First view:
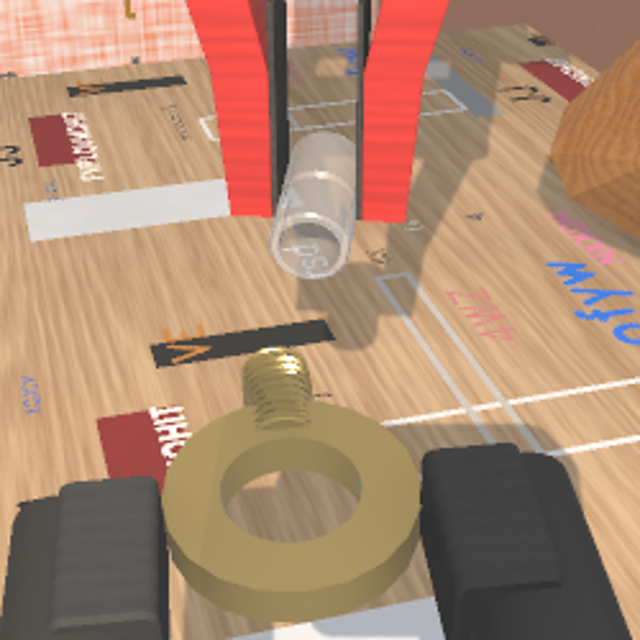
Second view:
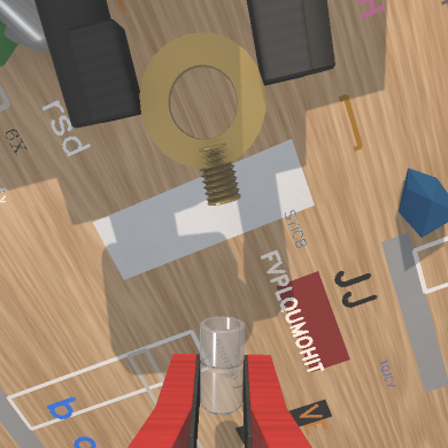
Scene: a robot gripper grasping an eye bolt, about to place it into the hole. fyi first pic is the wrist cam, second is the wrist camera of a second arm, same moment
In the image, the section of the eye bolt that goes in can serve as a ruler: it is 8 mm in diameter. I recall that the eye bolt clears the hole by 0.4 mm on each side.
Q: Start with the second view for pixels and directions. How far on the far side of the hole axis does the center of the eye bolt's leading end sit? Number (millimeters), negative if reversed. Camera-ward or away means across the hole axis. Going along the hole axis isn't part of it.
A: -4.5
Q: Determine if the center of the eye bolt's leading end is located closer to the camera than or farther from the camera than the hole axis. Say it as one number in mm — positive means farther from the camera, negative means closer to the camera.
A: -4.5
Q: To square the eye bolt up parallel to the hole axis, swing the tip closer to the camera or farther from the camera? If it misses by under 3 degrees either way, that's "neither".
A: neither
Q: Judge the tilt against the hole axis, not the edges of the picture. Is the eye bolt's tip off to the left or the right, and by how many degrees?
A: The right, 13°
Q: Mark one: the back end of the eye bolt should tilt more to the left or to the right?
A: right
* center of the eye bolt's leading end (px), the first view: (274, 370)
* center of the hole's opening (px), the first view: (309, 248)
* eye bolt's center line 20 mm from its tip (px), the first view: (290, 498)
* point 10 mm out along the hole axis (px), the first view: (299, 292)
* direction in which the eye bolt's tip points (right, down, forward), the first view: [-0.07, -0.57, 0.82]
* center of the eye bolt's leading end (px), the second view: (224, 201)
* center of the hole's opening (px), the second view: (222, 323)
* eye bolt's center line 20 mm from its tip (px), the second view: (204, 107)
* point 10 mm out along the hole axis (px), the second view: (222, 284)
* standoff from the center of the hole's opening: 30.7 mm
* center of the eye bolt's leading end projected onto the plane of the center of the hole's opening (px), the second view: (222, 329)
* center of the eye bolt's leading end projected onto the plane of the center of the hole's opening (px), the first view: (307, 221)
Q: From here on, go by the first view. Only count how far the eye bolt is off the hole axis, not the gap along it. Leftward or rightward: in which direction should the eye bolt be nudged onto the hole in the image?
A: Rightward
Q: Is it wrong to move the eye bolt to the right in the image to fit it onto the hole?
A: No
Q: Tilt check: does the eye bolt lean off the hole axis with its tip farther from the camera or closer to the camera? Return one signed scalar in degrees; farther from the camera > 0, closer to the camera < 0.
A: 3
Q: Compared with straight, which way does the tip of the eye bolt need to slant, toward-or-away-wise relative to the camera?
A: Toward the camera
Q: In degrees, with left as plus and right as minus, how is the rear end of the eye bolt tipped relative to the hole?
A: -13°
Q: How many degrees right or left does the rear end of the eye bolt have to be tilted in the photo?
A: 13° left.
